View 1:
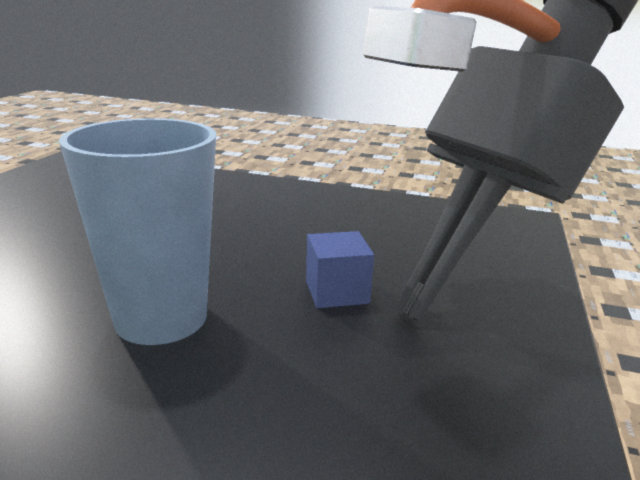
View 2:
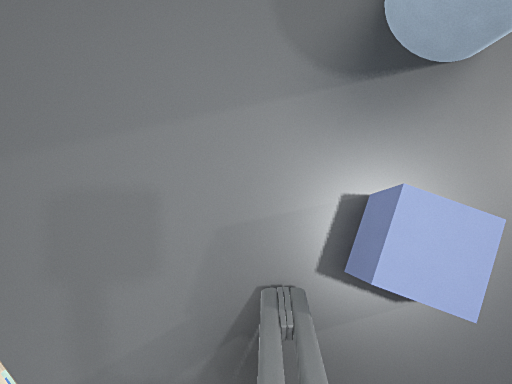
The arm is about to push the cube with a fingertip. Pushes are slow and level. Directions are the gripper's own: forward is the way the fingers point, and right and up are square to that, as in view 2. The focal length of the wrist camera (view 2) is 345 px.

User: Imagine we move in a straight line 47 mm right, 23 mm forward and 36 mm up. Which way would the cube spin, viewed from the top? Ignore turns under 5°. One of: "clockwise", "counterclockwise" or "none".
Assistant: clockwise
